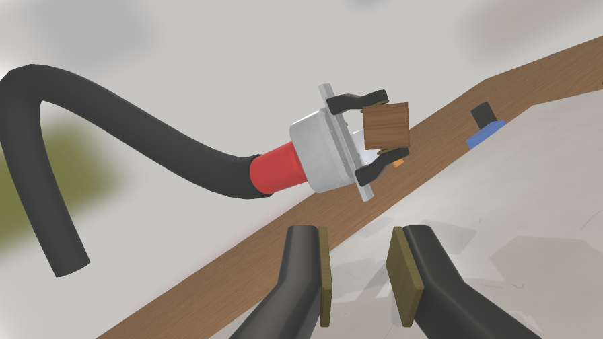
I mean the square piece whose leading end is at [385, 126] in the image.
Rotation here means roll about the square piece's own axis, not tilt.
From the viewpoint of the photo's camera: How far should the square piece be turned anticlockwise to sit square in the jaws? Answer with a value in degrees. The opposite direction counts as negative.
+18
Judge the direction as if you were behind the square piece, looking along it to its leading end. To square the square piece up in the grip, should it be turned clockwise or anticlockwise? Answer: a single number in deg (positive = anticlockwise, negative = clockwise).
-18
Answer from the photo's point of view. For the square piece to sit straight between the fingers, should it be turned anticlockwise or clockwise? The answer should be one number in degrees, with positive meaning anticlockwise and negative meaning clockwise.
+18
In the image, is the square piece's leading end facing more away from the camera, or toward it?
toward
